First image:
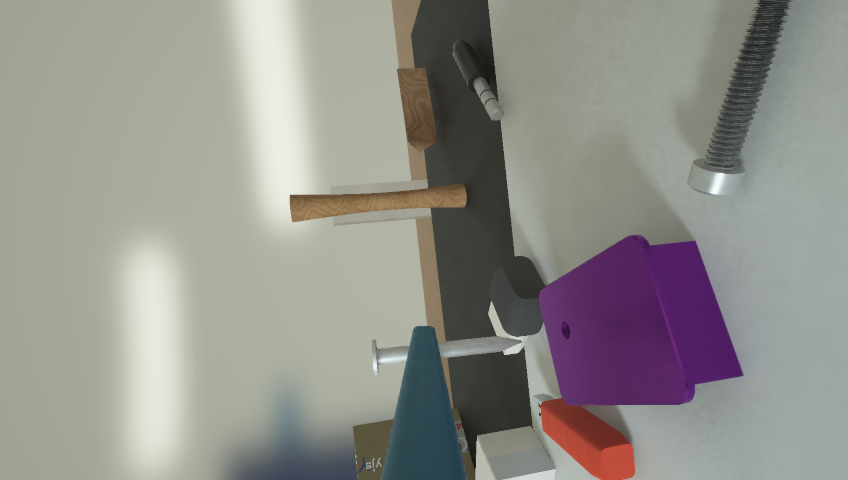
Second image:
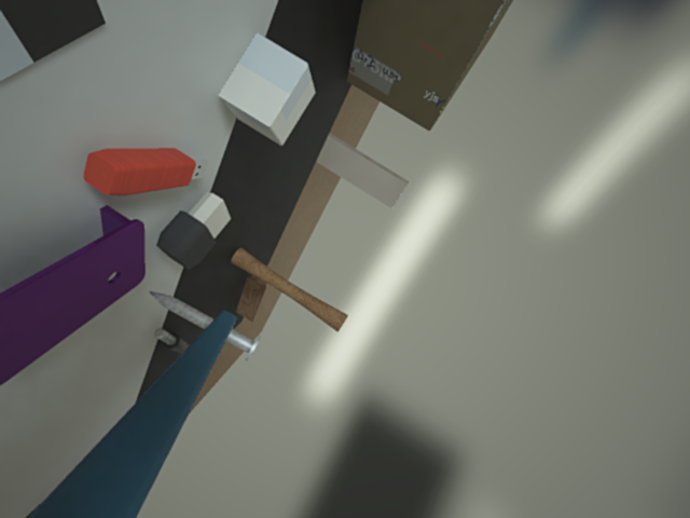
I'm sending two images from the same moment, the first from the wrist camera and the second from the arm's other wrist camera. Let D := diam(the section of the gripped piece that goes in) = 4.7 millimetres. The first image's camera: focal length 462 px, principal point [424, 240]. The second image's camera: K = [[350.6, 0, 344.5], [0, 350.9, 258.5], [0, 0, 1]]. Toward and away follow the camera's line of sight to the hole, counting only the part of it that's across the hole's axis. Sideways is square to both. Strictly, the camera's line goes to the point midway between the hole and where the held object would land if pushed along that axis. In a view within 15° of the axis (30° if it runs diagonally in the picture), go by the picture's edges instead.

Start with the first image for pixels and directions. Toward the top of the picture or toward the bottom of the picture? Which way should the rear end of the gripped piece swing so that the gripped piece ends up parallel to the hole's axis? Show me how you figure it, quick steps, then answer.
Tip at [521, 341]
30 mm back along its center line: [423, 351]
If it were straight, that would be at [424, 355]
The difference has a component of 3.6 px toward the top of the picture
At about 3.5 px/mm, that's 3.6 / 3.5 = 1.0 mm
Its rear end leans asin(1.0 / 30) = 2° that way, so its tip points toward the bottom of the picture
Answer: down
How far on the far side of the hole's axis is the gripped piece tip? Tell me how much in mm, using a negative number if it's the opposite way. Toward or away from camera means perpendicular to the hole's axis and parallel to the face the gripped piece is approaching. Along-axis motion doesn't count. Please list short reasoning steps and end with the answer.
The first image: tip at [521, 341], hole at [565, 330]
The second image: tip at [149, 291], hole at [114, 277]
Let g be the gap along the axis, d the offset away from the first image's camera, and s the offset downward in the first image
s ≈ 1.4 mm
In the first image it looks 13.3 mm out along the axis: 0.9 g + 0.44 d = 13.3
In the second image it looks -2.6 mm across the axis (down is positive): -0.86 d - 0.51 s = -2.6
Solving: g = 13.7 mm, d = 2.2 mm
Answer: 2.2
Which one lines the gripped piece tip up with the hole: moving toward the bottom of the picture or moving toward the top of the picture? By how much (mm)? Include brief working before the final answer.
Tip at [521, 341], hole at [565, 330]
Gap along the axis ≈ 13.8 mm
Pushed straight in, it lands at [563, 335]
Its miss has a component of 4.7 px toward the bottom of the picture
Scale that way ≈ 3.36 px/mm
Offset = 4.7 / 3.36 = 1.4 mm
Answer: 1.4 mm up
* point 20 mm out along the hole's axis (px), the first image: [503, 339]
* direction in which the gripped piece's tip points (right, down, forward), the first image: [0.99, -0.09, 0.08]
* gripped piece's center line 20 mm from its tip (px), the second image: [197, 317]
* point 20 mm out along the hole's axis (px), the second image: [158, 306]
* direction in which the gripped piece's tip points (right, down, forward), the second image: [-0.86, -0.50, -0.06]
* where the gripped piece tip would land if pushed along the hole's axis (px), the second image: [119, 271]
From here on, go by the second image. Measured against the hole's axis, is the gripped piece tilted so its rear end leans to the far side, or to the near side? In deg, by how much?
5° to the far side
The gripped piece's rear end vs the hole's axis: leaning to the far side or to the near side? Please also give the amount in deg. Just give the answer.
5° to the far side
